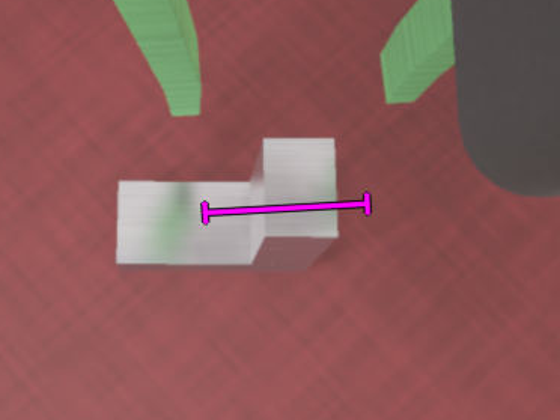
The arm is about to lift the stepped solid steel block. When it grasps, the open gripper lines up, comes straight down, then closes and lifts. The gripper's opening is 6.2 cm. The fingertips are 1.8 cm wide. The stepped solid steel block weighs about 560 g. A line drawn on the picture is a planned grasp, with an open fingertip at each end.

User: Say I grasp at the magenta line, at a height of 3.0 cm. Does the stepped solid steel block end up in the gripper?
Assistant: Yes
